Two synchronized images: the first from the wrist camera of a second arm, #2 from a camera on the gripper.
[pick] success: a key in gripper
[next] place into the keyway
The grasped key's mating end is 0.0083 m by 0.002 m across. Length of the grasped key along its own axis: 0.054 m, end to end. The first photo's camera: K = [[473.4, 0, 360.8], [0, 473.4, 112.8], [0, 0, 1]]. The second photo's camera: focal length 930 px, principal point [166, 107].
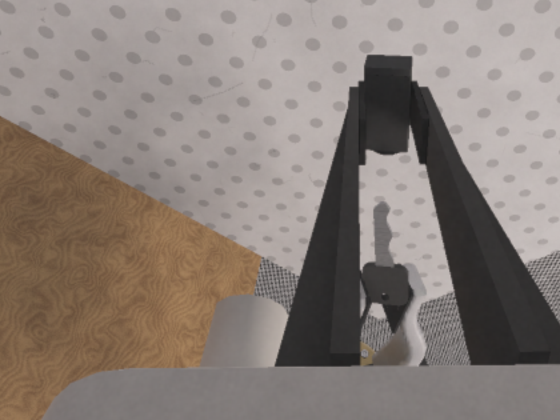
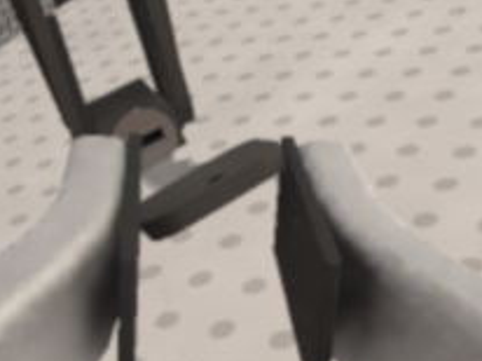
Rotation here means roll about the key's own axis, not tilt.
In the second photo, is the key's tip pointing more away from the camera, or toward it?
away

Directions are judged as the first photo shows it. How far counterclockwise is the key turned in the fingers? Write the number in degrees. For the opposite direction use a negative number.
-31

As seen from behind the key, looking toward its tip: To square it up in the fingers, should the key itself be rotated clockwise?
yes
